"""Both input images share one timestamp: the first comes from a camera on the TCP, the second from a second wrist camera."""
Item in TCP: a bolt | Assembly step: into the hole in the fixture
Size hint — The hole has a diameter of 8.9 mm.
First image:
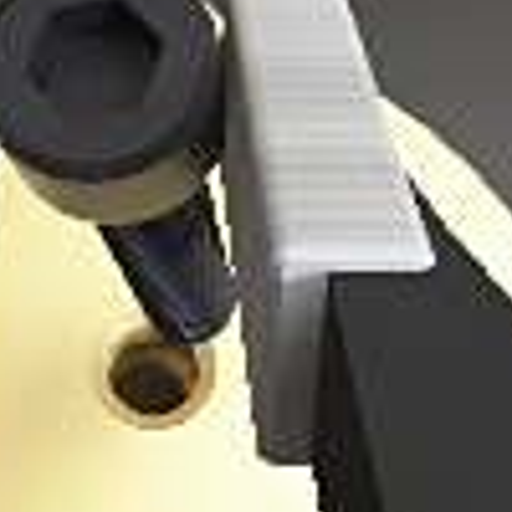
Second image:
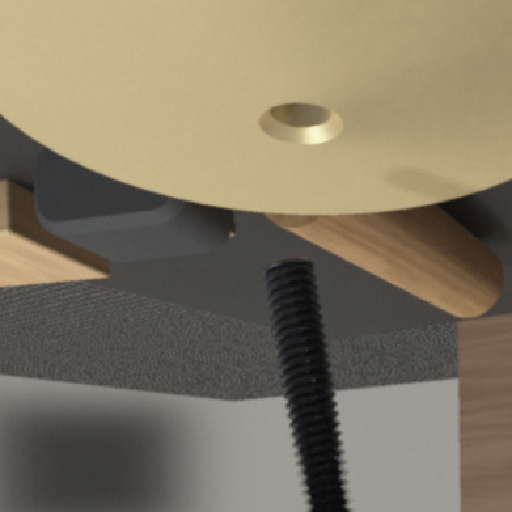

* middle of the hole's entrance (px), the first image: (153, 366)
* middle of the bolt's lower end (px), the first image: (190, 300)
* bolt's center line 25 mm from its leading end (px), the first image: (155, 213)
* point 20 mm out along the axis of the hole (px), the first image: (161, 312)
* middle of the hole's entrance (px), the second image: (301, 124)
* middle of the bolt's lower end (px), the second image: (287, 266)
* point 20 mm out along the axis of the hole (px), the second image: (304, 262)
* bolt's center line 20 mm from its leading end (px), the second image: (310, 399)
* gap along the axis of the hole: 20.2 mm
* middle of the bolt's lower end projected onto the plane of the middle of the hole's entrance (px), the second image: (284, 127)
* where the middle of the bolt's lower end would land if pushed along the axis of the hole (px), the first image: (178, 356)
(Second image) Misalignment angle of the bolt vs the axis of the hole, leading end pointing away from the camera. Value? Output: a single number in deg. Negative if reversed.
+2.4
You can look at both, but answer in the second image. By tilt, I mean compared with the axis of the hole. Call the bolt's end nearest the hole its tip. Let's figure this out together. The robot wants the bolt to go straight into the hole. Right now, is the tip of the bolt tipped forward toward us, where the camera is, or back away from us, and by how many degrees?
Back away from us, 2.4 degrees.
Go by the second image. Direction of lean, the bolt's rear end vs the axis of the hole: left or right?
right
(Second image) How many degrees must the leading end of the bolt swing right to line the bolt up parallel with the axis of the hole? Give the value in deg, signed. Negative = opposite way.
+8.4
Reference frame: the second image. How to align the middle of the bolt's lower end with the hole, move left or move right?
right
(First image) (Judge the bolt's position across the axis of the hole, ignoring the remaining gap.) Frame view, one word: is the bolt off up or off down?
up
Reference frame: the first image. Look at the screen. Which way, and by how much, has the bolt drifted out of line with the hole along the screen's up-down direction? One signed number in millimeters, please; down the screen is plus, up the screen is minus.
-1.0 mm
